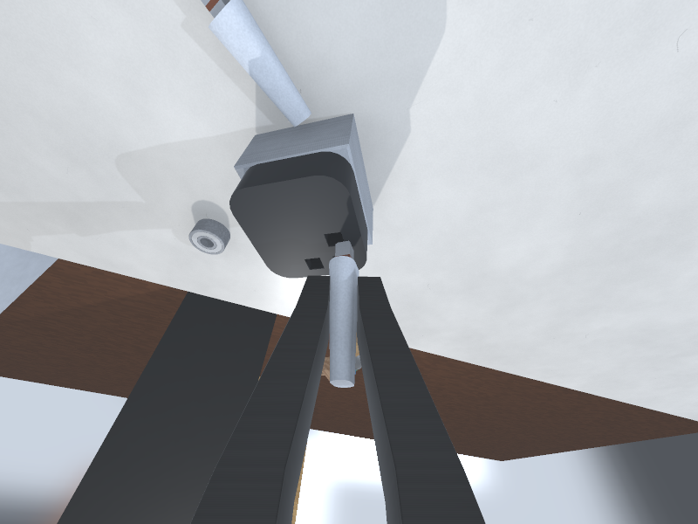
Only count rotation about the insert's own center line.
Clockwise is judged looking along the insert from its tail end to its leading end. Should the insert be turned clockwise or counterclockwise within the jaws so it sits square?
Clockwise
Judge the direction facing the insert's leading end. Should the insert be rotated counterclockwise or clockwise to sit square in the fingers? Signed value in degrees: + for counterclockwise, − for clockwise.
17
